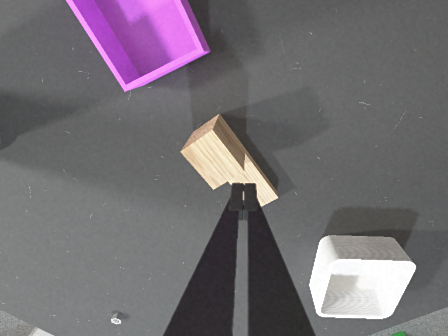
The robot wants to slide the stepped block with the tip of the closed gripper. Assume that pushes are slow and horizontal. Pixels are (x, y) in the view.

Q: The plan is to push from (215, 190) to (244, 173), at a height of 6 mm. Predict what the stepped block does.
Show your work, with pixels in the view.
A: In the view, it goes mostly right.
The center of mass is at (226, 159). Projected to the push's height, it's at (227, 153).
The push's line passes below the center of mass.
Pushing right, below the center of mass, turns it counterclockwise.
Answer: It slides, and turns counterclockwise by about 25° (seen from above).
